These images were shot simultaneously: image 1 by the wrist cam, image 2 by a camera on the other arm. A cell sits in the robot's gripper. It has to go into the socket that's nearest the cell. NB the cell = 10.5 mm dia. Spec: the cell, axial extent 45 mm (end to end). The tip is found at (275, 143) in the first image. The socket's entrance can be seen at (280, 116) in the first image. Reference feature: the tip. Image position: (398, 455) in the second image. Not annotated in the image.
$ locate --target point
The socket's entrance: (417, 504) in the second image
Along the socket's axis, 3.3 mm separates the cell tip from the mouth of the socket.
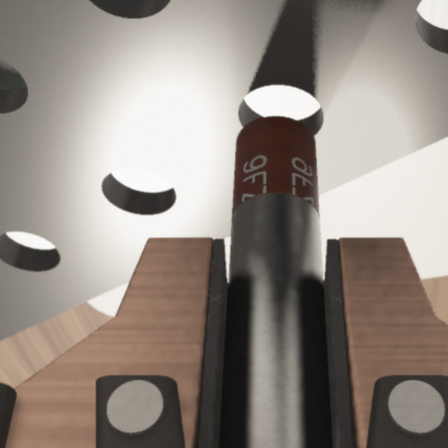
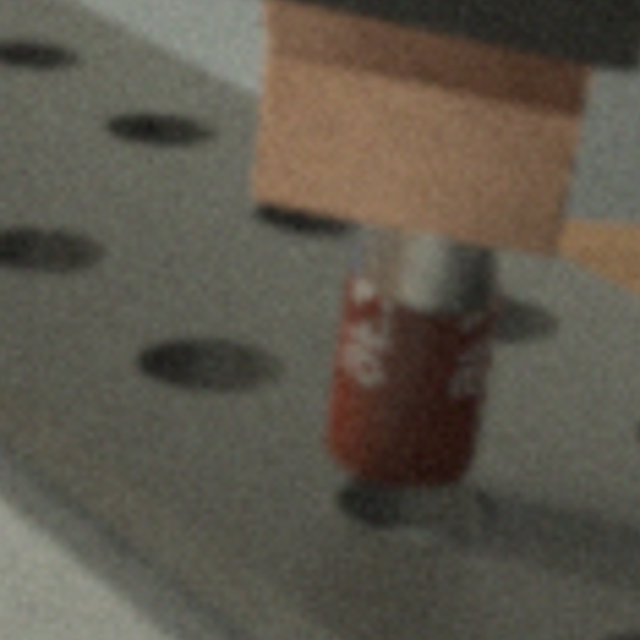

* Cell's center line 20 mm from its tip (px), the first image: (275, 267)
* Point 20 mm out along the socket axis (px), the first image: (268, 243)
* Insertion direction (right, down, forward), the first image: [0.08, -0.70, 0.71]
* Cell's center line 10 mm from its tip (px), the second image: (419, 325)
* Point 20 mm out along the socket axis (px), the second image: (439, 227)
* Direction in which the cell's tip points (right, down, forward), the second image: [-0.21, 0.79, 0.57]
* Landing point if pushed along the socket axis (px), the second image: (395, 499)
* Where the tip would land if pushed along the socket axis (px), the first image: (277, 124)
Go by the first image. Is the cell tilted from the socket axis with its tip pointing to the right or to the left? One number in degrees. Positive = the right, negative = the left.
-4
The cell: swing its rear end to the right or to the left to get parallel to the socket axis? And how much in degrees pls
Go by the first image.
4° left
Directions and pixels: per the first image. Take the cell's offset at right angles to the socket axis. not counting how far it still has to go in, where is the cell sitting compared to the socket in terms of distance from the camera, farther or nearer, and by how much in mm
farther, 1.6 mm
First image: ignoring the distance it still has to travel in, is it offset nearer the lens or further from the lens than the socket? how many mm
further from the lens, 1.6 mm
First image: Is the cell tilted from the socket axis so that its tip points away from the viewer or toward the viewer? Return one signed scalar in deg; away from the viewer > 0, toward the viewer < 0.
5
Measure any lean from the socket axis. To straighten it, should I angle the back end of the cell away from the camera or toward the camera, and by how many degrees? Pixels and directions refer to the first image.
Away from the camera, 5 degrees
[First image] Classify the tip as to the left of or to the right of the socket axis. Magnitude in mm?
0.3 mm left
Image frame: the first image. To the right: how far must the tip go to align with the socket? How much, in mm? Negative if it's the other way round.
0.3
